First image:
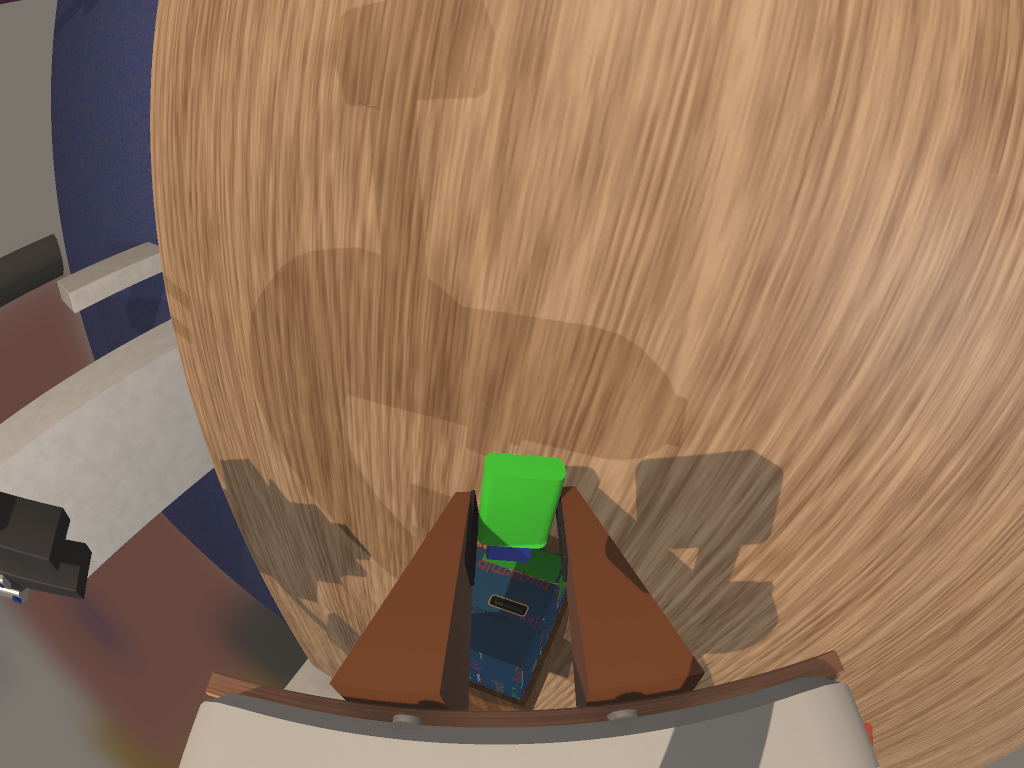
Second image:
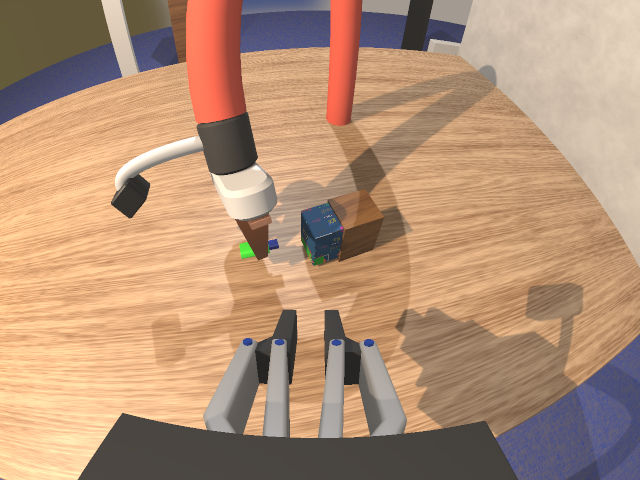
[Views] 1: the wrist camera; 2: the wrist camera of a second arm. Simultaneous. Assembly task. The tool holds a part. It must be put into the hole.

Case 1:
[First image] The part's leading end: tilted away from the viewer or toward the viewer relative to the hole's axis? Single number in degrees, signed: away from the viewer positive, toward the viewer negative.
+3
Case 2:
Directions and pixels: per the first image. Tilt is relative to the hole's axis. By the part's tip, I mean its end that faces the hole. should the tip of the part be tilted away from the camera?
no
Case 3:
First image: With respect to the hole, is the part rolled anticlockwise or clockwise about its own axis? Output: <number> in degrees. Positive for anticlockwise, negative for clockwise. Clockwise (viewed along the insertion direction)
+23
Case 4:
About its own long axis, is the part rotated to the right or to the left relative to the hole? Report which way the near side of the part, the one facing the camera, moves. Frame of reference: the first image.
Right
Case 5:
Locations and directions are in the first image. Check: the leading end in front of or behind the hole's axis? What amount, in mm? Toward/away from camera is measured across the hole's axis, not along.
0.0 mm
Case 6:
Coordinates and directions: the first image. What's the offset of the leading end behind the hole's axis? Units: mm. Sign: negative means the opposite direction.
0.0
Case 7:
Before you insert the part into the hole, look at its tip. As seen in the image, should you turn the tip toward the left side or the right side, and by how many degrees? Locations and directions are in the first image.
The right side, 6 degrees
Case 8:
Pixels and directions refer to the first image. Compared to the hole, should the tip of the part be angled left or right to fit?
Right.
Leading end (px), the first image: [507, 556]
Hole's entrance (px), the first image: [508, 605]
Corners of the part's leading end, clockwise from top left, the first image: [486, 549], [529, 552], [529, 562], [485, 559]
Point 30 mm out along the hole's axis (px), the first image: [507, 557]
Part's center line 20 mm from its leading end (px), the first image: [515, 516]
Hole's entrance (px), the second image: [305, 234]
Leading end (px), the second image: [278, 243]
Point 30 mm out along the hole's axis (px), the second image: [278, 243]
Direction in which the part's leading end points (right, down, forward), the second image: [0.96, -0.20, 0.20]
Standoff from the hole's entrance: 30.8 mm
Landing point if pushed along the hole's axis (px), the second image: [305, 234]
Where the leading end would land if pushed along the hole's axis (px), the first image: [508, 605]
